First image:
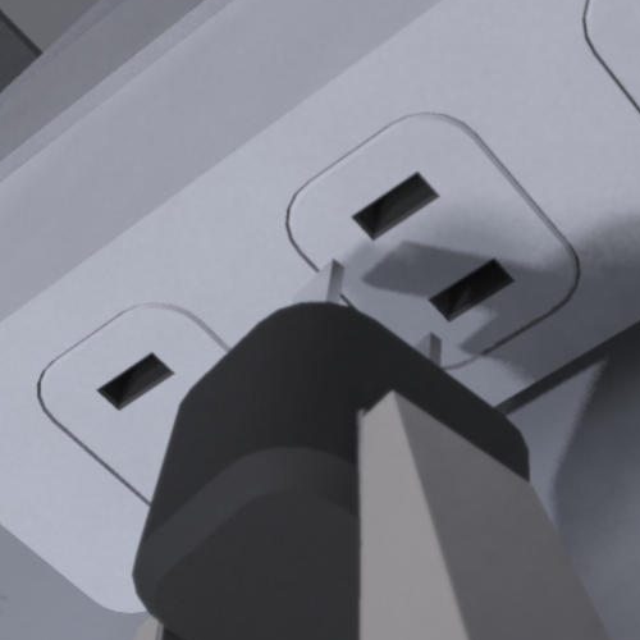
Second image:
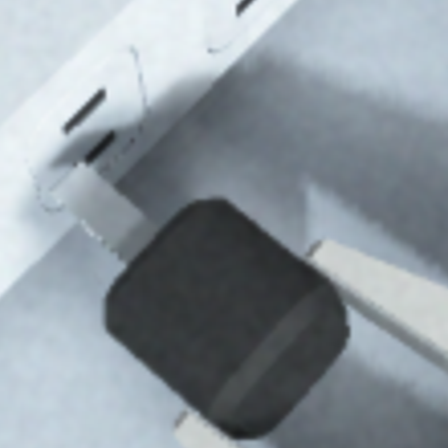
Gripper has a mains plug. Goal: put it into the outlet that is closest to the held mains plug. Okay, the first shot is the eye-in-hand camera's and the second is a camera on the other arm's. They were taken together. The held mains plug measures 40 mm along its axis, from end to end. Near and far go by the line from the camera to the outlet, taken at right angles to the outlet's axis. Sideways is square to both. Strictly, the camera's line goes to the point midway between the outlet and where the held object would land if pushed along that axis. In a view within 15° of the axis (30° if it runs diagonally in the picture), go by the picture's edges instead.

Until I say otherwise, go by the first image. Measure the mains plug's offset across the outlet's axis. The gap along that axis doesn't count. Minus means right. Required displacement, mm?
-6.7 mm
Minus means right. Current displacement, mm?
6.7 mm
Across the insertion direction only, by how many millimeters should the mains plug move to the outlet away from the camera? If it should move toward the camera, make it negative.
-4.4 mm
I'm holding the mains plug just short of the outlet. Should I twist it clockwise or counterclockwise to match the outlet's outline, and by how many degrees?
Clockwise, 11 degrees.
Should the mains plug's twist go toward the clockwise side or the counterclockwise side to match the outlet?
clockwise
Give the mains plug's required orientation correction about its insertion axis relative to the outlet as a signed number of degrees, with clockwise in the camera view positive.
11°
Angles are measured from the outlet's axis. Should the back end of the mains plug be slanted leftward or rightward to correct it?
It should be slanted rightward.
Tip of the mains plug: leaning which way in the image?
Right
